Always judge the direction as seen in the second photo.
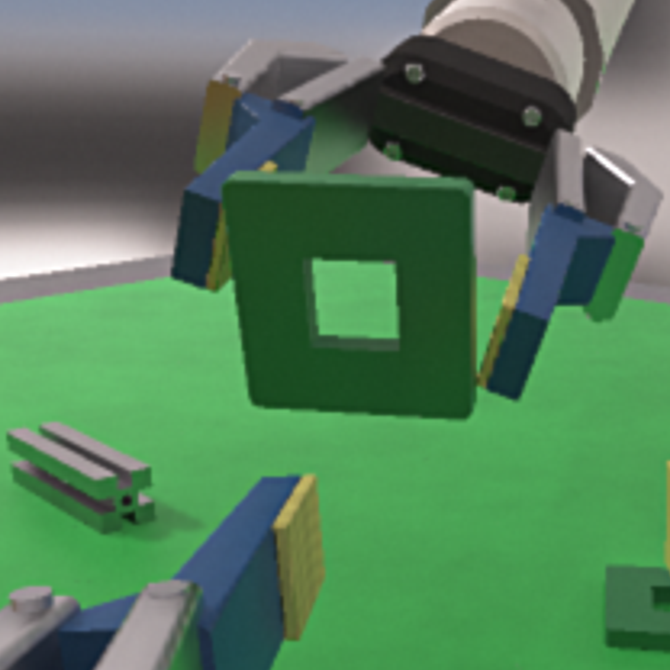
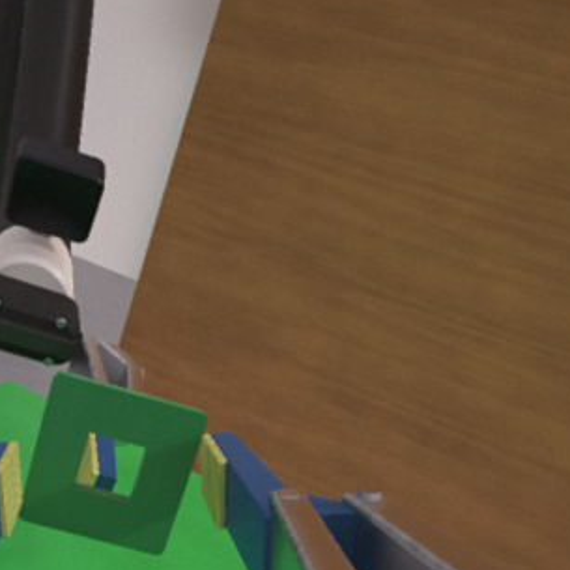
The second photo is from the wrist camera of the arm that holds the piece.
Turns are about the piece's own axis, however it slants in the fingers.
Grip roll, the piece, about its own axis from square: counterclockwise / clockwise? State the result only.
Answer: clockwise
